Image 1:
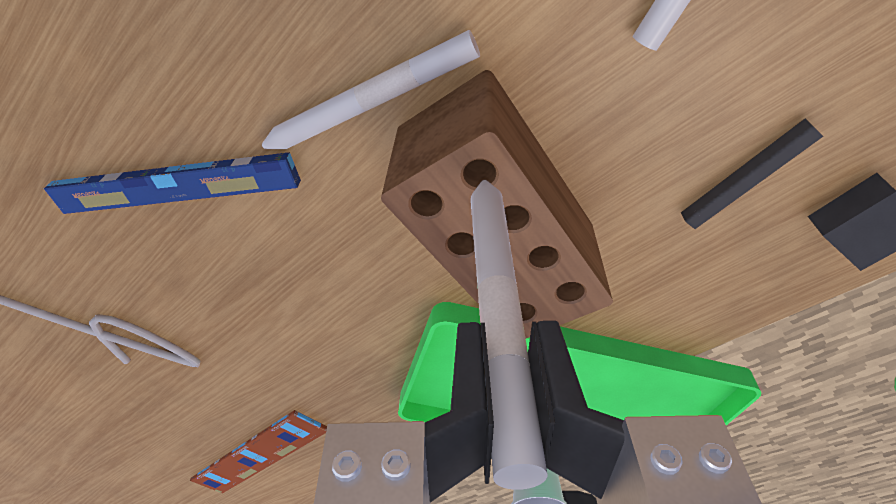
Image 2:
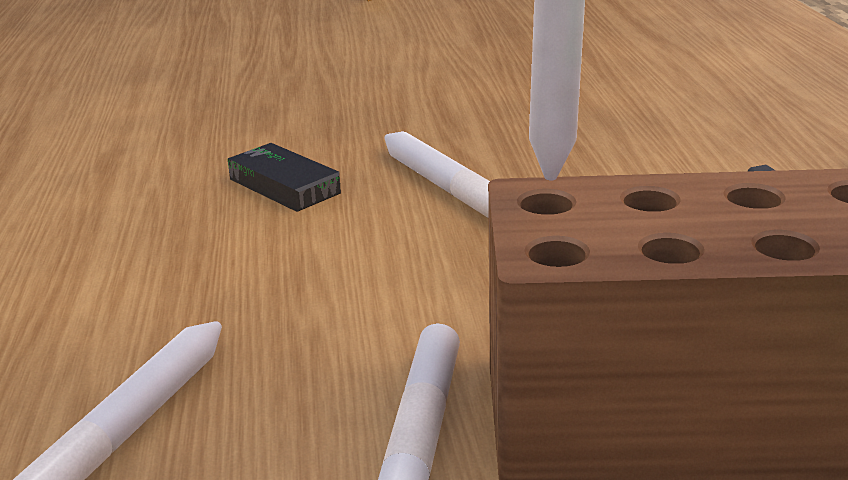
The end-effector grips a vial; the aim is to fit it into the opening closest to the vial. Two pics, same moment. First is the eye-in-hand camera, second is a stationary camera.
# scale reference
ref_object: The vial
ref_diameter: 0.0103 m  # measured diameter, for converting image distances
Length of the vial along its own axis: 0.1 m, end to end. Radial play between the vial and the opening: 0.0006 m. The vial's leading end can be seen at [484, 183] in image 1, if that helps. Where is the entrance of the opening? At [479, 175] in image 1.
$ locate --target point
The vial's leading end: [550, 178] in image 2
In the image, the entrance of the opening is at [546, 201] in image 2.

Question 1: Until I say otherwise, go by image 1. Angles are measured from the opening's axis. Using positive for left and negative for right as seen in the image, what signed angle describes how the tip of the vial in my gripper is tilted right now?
3°

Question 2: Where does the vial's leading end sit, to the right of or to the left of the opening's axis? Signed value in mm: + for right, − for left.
1.6

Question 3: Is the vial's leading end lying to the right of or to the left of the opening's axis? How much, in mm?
1.6 mm right
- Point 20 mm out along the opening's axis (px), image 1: [479, 209]
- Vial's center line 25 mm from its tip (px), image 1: [490, 229]
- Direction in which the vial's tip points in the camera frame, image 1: [-0.01, -0.65, 0.76]
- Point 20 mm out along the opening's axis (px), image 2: [548, 116]
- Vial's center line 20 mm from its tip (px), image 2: [555, 90]
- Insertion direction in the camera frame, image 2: [0.04, 0.88, 0.47]
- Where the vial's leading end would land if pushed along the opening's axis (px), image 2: [550, 198]
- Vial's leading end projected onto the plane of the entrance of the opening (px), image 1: [484, 175]
